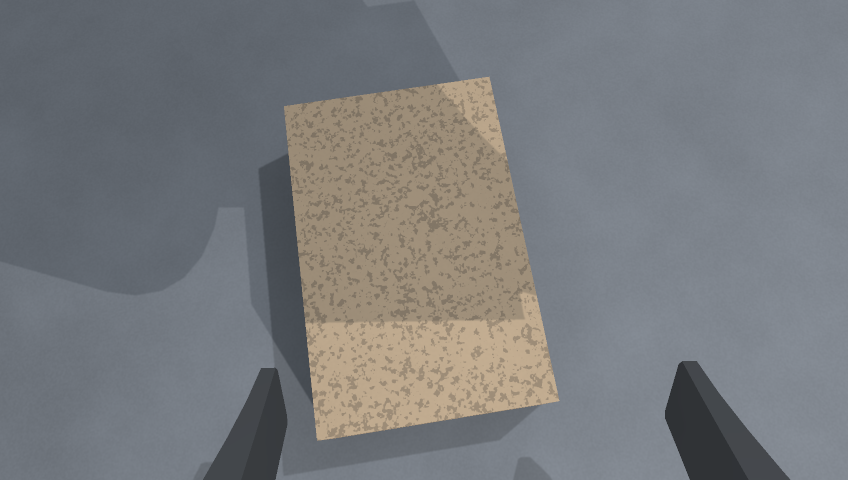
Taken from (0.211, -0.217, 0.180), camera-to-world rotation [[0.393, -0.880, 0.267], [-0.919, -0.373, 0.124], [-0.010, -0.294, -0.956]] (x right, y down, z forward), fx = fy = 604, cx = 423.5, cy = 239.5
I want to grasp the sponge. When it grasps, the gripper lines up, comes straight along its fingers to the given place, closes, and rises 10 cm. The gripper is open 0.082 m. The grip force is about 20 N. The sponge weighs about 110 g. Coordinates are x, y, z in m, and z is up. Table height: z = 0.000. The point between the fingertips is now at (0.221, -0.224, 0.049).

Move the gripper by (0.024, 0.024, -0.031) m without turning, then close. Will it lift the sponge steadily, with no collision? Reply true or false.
true

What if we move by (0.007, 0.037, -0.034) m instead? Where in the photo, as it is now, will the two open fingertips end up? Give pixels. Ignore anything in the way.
(202, 320) and (499, 315)

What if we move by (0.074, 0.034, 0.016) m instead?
(280, 19) and (645, 12)

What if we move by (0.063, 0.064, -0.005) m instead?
(177, 66) and (493, 60)
